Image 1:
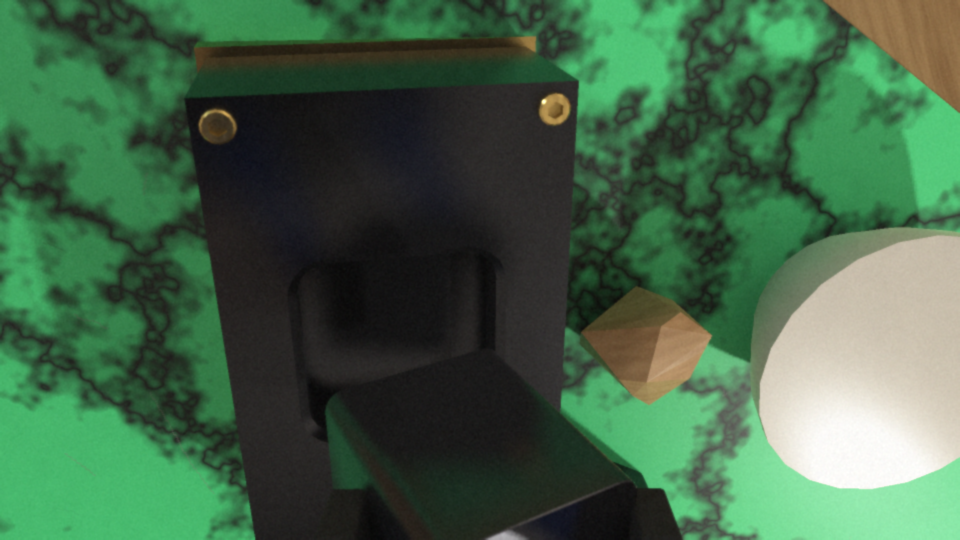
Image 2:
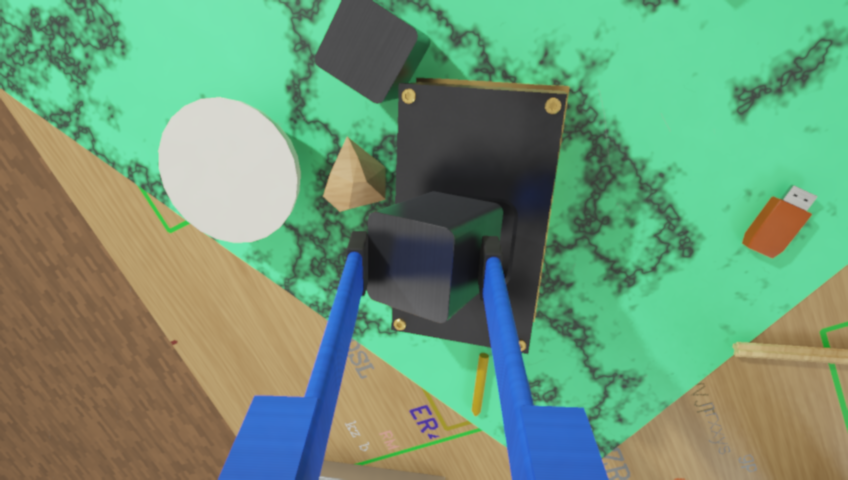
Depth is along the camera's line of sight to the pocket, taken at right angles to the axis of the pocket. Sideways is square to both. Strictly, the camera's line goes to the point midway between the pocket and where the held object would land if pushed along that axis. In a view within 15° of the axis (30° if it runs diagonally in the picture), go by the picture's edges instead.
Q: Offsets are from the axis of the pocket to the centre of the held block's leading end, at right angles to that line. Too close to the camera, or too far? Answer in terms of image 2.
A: Too close.
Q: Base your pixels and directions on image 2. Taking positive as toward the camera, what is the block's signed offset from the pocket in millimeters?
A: +9.3 mm
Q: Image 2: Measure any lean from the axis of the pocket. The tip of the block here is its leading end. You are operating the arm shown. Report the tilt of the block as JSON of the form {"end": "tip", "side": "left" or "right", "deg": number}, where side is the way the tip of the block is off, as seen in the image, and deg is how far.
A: {"end": "tip", "side": "right", "deg": 16}
